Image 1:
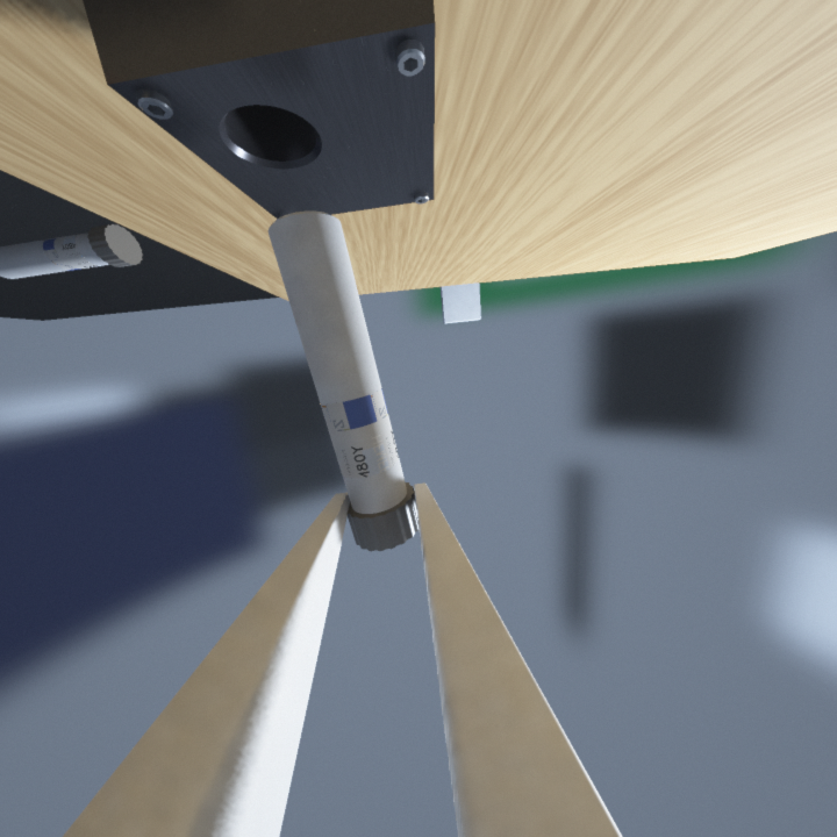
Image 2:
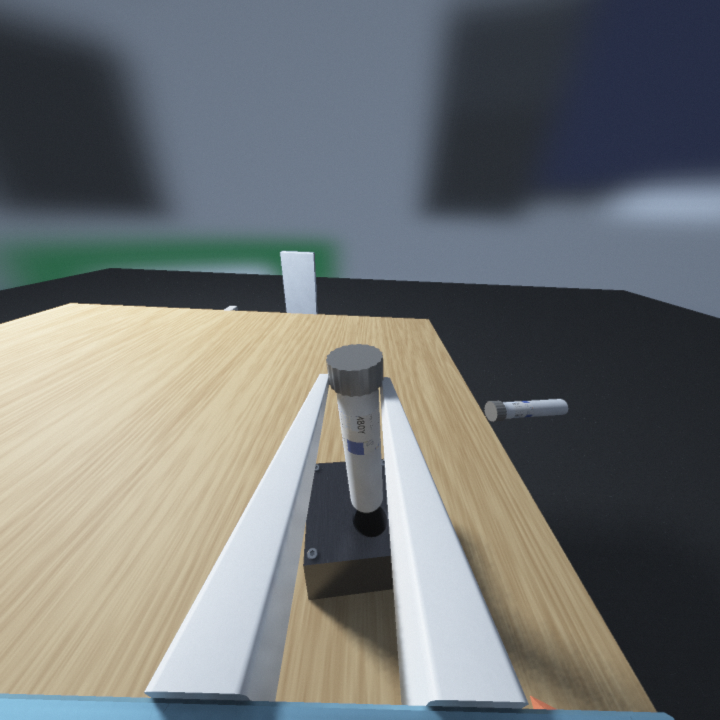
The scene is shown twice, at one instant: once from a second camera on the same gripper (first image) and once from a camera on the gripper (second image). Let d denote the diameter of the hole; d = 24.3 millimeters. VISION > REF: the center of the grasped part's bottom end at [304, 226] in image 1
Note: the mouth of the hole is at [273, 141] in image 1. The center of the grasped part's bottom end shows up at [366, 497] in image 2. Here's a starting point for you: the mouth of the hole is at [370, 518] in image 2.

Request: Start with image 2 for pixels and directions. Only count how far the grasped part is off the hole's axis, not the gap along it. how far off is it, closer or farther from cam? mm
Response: farther, 2 mm
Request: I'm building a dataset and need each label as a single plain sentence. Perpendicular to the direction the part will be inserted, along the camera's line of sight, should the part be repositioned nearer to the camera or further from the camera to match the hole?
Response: It should be repositioned nearer to the camera.
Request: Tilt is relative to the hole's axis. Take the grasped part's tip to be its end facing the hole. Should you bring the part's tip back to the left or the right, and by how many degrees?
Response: The left, 6°
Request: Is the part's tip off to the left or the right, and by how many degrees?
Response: The right, 6°
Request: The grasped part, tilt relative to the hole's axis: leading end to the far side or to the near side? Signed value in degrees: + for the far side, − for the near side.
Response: 0
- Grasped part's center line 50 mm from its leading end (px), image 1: [347, 380]
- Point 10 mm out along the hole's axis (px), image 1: [281, 181]
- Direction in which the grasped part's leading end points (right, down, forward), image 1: [-0.21, -0.94, -0.26]
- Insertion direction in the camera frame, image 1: [-0.11, -0.96, -0.24]
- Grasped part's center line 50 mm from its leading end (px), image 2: [362, 446]
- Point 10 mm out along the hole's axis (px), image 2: [371, 510]
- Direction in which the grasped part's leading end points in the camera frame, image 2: [0.07, 0.87, 0.48]
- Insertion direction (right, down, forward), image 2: [-0.04, 0.87, 0.49]
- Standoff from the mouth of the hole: 21 mm
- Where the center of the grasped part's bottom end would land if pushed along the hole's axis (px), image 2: [365, 514]
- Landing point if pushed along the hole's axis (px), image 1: [290, 145]
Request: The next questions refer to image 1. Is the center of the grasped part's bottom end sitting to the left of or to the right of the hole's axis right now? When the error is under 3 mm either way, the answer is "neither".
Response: Right
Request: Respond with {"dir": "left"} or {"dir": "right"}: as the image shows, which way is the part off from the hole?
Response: {"dir": "right"}
